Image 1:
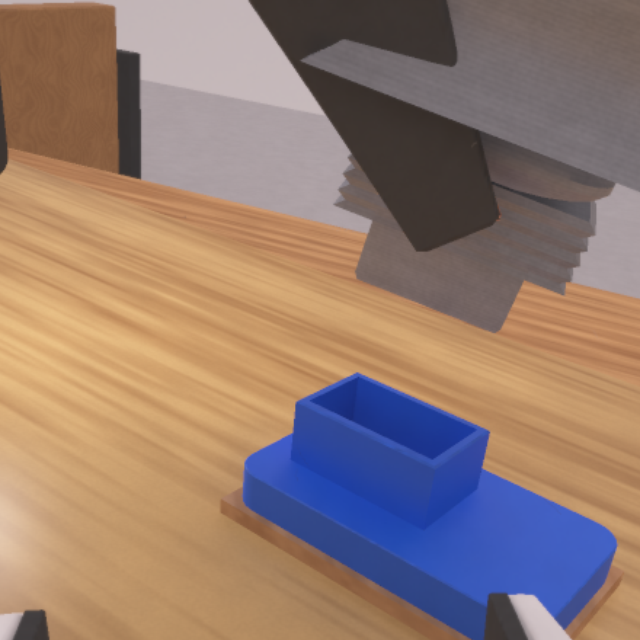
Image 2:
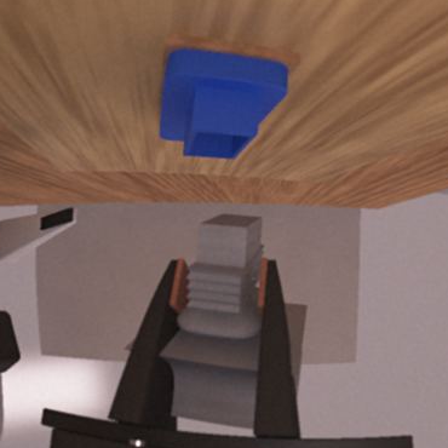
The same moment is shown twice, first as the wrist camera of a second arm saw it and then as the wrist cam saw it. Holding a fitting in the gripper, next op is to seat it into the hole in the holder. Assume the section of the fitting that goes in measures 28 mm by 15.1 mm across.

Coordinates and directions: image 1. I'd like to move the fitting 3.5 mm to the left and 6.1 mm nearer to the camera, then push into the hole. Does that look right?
No. Tilt the fitting's back end 11 degrees to the left and 6 degrees further from the camera, pivoting on its tip. Twist it 25 degrees clockwise, as seen from its back end. Then make that move, and push it straight in.
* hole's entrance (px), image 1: [392, 415]
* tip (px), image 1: [431, 290]
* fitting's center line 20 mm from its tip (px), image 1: [471, 191]
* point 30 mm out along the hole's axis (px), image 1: [415, 267]
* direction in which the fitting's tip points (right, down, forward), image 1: [-0.28, 0.76, 0.58]
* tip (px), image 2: [233, 219]
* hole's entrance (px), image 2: [215, 146]
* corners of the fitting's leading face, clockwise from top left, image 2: [199, 223], [222, 213], [261, 217], [246, 227]
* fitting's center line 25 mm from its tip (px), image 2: [229, 292]
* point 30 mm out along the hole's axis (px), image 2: [211, 237]
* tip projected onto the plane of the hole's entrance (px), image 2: [236, 148]
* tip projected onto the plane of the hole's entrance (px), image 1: [412, 403]

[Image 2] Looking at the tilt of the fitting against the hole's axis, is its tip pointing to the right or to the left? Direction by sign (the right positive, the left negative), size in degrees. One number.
1
